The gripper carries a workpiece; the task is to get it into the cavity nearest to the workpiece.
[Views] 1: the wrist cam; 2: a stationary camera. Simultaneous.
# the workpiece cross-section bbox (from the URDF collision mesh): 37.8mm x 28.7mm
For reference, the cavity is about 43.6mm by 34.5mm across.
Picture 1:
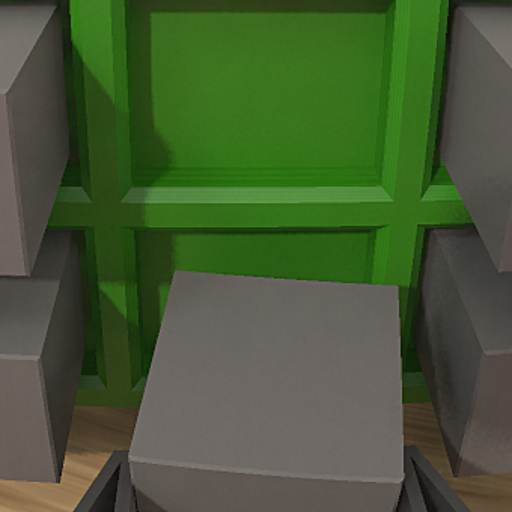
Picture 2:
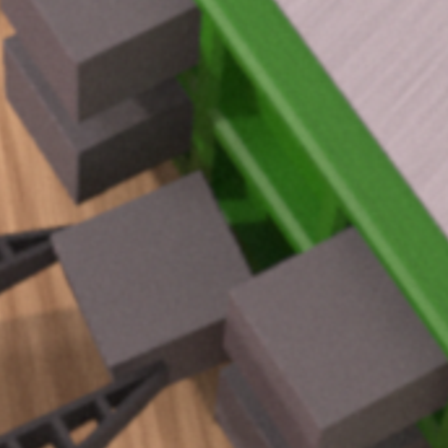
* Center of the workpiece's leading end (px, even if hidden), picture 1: (282, 335)
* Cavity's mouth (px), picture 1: (254, 314)
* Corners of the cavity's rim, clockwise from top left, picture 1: (133, 236), (378, 235), (362, 381), (141, 383)
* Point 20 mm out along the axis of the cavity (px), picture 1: (259, 385)
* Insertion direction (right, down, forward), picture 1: [0.00, -0.37, 0.93]
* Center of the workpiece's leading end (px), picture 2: (237, 256)
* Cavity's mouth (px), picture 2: (251, 230)
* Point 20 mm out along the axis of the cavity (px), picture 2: (181, 265)
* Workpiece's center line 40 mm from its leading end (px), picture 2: (87, 320)
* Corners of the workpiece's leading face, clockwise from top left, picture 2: (202, 172), (264, 298), (271, 339), (211, 217)
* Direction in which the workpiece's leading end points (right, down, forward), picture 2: [0.92, -0.40, 0.01]
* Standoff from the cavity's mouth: 7 mm
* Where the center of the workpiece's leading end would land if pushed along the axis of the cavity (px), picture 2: (261, 243)
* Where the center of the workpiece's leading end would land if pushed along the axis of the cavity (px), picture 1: (280, 312)
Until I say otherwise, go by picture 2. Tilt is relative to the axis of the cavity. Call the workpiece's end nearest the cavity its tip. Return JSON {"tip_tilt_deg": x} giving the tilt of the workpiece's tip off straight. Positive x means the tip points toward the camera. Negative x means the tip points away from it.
{"tip_tilt_deg": 10}
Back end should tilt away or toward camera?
toward
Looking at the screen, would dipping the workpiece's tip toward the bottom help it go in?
No
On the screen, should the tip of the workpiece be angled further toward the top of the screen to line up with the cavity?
Yes
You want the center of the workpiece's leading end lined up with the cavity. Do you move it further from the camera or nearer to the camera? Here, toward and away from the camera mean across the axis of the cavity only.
Further
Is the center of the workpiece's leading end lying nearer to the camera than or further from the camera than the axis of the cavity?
Nearer
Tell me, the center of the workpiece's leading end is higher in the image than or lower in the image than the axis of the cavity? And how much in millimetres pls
Lower, 4 mm
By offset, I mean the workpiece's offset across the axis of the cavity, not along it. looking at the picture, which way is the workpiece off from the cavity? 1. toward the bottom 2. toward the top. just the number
1
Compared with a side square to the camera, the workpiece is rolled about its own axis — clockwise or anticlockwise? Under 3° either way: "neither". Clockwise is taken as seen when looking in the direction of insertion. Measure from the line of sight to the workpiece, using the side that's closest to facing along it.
Anticlockwise
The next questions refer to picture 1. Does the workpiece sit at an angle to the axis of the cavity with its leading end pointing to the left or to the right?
Right
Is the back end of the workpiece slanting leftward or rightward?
It slants leftward.
